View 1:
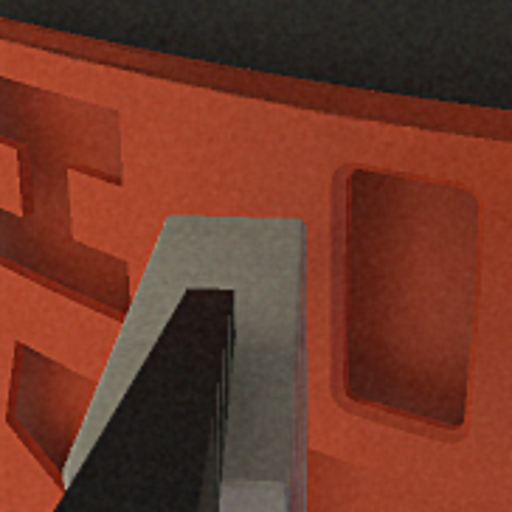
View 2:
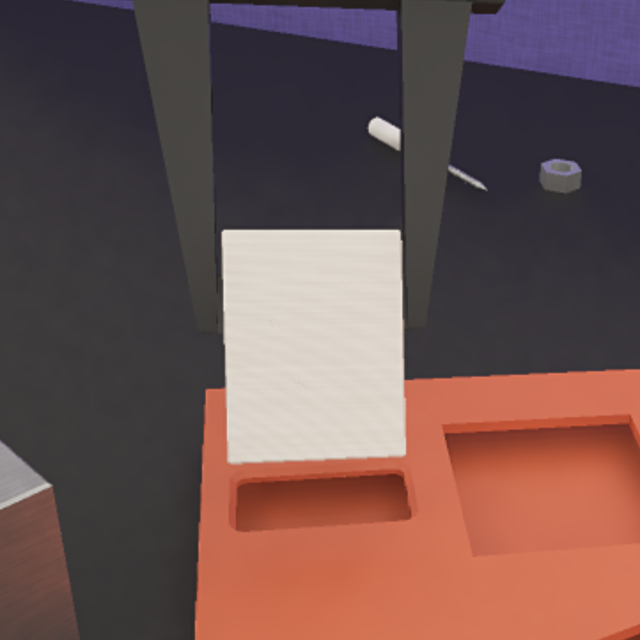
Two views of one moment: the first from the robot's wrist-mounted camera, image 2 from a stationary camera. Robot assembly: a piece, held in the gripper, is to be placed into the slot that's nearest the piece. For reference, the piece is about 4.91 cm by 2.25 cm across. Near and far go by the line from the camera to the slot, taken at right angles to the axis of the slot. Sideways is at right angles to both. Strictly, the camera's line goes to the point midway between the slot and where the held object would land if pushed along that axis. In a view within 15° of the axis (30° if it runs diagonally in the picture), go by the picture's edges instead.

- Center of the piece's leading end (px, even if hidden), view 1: (240, 341)
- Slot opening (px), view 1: (401, 311)
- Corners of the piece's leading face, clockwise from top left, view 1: (169, 215), (302, 219), (305, 447), (185, 443)
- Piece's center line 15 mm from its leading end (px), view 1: (231, 391)
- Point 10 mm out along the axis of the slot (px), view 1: (375, 334)
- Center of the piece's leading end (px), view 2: (317, 456)
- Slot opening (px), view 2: (323, 494)
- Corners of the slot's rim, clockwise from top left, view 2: (236, 473), (403, 463), (412, 515), (235, 528)
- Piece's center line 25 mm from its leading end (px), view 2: (314, 370)
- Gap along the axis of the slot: 27.5 mm
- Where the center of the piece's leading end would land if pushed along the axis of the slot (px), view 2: (318, 528)
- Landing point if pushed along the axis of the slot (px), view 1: (326, 280)
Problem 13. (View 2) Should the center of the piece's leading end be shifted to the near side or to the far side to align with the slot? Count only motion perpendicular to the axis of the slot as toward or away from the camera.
Far side
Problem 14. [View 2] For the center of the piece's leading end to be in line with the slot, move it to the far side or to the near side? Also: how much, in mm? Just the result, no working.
16.3 mm to the far side
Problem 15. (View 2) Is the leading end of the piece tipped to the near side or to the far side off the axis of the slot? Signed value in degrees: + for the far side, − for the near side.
-31
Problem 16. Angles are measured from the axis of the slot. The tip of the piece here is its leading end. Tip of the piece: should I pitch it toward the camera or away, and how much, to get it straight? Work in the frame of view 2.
Away, 31°
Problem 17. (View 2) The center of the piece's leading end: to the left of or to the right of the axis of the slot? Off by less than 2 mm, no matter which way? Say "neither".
neither
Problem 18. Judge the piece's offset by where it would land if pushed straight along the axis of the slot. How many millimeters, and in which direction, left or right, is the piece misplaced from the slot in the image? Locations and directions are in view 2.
1.6 mm, left
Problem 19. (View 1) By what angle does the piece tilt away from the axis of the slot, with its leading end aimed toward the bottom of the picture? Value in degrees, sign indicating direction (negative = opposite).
-24
